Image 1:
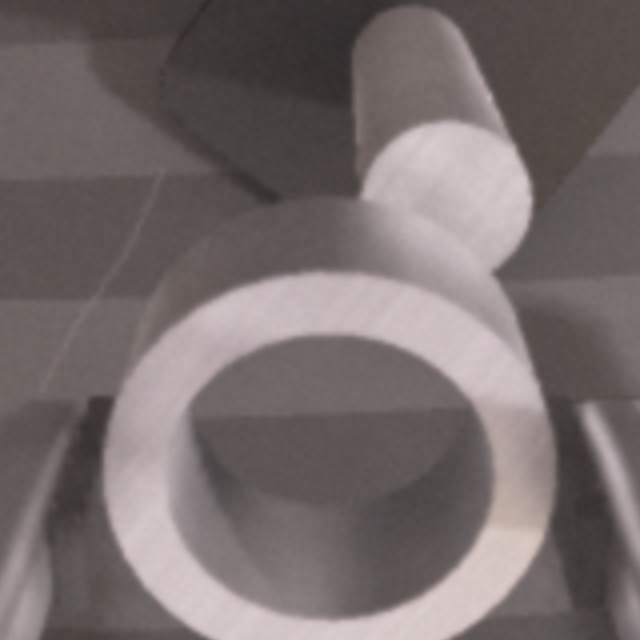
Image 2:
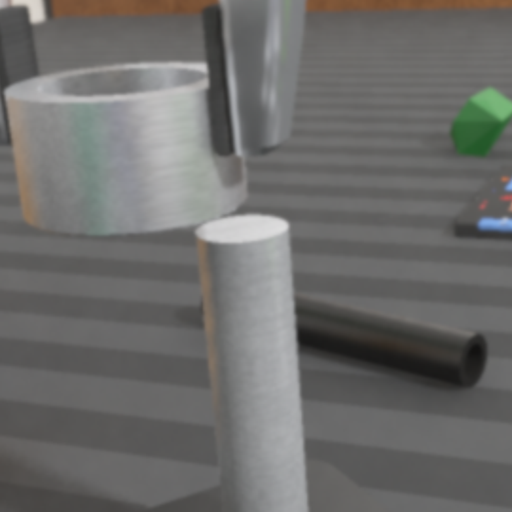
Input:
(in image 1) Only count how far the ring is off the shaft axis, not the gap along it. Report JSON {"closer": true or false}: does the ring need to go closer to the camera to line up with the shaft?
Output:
{"closer": true}

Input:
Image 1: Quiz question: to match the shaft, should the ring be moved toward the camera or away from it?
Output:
Toward it

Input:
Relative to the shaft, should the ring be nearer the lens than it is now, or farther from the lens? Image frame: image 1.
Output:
Nearer

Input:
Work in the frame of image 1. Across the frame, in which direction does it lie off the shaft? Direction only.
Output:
left

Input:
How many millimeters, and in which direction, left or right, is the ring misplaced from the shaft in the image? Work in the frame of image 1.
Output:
12.1 mm, left
